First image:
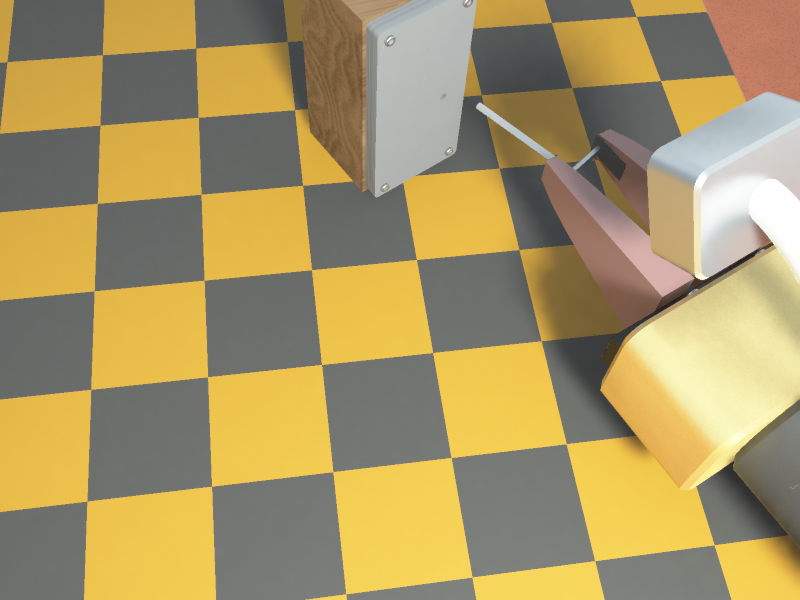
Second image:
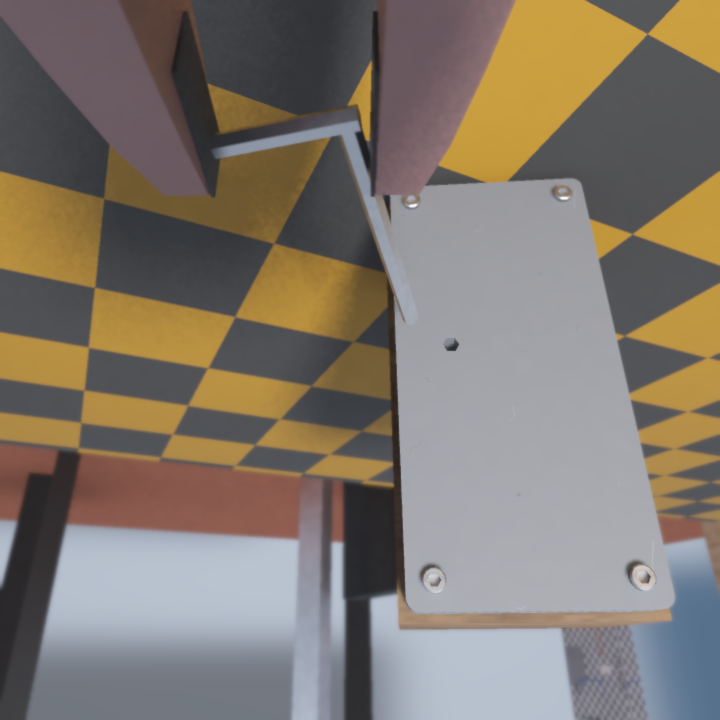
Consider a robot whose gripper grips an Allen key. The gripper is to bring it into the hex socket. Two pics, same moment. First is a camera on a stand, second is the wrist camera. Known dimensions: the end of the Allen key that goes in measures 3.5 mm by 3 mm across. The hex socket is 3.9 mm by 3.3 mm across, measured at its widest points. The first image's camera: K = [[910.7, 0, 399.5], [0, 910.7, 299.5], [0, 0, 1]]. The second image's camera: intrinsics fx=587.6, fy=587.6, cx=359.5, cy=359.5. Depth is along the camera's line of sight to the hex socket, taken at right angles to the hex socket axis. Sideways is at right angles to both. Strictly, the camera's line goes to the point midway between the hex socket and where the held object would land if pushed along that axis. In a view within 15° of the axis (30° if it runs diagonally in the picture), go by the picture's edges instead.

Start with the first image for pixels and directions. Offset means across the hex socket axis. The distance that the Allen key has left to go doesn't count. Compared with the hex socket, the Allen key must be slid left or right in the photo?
Left
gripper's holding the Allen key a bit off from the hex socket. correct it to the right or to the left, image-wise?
to the left
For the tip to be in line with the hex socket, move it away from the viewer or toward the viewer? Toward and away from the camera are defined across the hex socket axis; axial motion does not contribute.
toward
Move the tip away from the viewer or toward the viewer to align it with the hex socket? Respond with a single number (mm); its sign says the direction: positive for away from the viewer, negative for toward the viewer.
-4.8
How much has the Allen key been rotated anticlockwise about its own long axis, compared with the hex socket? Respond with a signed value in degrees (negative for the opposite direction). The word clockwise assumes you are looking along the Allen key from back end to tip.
0
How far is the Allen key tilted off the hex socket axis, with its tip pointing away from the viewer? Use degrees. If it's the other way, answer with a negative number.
-5
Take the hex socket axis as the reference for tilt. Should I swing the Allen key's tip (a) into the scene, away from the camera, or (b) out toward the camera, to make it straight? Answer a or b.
a
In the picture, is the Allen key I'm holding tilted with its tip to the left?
Yes
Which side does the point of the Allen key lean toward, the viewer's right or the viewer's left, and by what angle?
The viewer's left, 8°
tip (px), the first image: (478, 105)
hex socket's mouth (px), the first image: (443, 96)
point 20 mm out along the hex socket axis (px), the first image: (471, 124)
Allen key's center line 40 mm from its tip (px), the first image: (547, 155)
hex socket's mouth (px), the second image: (451, 344)
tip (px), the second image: (410, 318)
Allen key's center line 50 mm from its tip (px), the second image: (352, 140)
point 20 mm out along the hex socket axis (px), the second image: (458, 297)
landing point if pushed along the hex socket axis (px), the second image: (410, 347)
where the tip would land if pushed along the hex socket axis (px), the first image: (459, 87)
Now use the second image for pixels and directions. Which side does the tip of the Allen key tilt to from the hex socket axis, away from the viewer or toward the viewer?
away
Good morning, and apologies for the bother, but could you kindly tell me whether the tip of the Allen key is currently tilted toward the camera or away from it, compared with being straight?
Away
